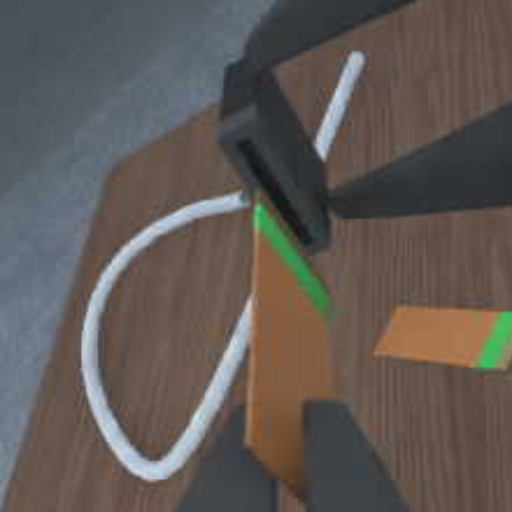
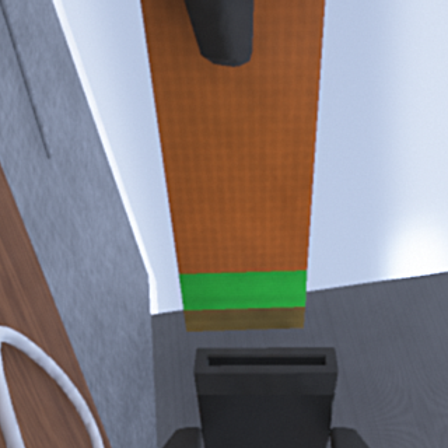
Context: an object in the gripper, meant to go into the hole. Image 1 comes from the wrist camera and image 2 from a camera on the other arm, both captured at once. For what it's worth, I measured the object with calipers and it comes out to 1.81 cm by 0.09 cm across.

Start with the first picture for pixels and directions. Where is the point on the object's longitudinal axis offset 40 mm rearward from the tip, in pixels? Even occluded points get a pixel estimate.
(295, 445)
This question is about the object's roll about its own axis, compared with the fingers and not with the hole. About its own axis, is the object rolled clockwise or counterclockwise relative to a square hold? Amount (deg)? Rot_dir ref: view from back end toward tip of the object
Counterclockwise, 31°
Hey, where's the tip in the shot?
(292, 237)
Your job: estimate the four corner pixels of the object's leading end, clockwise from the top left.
(255, 190), (260, 187), (327, 280), (321, 283)
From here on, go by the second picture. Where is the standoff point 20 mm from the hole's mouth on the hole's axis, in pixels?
(266, 249)
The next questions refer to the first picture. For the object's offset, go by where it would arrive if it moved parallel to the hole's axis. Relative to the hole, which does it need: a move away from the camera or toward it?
toward
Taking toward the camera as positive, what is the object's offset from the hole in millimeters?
-2.4 mm
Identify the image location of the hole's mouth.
(276, 196)
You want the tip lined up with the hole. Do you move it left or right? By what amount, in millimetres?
Left, 2.2 mm
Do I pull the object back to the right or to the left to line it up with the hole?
left
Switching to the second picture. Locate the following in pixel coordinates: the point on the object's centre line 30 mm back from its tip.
(237, 112)
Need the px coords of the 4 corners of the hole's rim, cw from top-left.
(207, 355), (323, 355), (325, 364), (206, 364)
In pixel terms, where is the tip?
(245, 328)
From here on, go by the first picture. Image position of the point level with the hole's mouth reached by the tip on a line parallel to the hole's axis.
(292, 210)
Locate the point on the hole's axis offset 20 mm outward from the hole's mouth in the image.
(276, 277)
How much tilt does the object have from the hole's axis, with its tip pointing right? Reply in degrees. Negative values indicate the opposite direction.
0
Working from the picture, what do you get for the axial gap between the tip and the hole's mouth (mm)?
7.1 mm
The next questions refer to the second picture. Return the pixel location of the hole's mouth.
(265, 359)
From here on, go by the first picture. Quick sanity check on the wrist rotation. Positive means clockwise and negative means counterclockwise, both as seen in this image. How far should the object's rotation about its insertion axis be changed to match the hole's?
3°
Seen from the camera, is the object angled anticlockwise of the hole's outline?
Yes
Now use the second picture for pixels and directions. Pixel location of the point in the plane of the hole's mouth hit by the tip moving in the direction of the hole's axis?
(246, 363)
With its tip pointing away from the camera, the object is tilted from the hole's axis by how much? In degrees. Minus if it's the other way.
0
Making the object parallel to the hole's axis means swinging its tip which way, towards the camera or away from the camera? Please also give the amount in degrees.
0°
